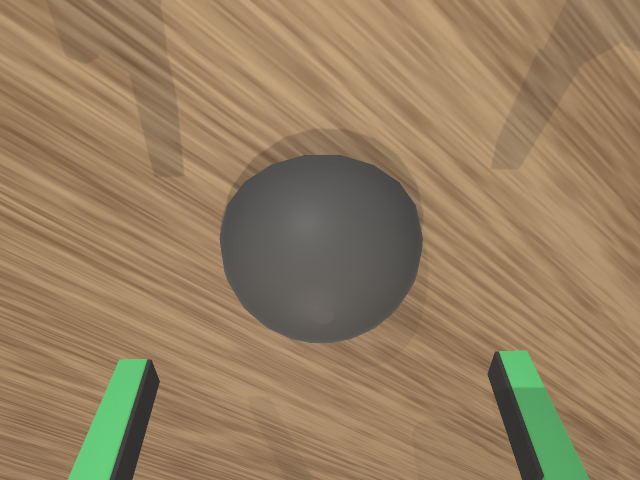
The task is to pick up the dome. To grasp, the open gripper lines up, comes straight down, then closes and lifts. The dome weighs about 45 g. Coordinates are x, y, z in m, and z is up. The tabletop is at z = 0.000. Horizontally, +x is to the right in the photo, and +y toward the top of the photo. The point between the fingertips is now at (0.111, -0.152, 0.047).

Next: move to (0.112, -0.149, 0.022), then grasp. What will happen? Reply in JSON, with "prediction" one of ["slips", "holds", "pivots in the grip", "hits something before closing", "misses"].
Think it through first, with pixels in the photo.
Open fingertips: (176, 291) and (470, 284)
Their height above the table: 0.022 m
Way in: clear.
The fingers overlap it by 0.011 m from their tips.
They meet a corner or a slope.
That's too steep for friction to hold.
Answer: {"prediction": "slips"}

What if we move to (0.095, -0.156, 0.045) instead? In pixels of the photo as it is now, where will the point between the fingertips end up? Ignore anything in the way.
(263, 369)

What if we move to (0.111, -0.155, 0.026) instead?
(321, 313)

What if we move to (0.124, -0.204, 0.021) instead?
(356, 392)
